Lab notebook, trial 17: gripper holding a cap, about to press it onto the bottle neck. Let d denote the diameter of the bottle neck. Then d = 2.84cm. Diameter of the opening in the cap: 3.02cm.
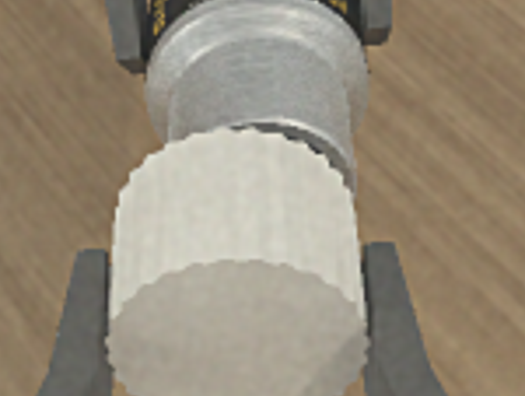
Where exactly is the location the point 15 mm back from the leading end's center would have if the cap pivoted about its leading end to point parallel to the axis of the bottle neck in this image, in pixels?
(235, 297)
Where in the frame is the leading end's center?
(234, 221)
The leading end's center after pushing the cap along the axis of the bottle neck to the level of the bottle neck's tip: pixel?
(233, 190)
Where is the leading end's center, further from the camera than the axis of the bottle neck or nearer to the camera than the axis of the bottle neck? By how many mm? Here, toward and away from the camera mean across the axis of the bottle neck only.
1 mm nearer
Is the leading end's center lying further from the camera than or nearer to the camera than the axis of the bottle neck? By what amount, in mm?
1 mm nearer
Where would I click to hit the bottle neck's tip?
(261, 194)
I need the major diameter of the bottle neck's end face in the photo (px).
183
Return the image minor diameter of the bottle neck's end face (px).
135
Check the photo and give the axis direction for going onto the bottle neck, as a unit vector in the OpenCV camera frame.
[0.02, -0.73, 0.68]
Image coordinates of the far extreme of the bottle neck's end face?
(263, 258)
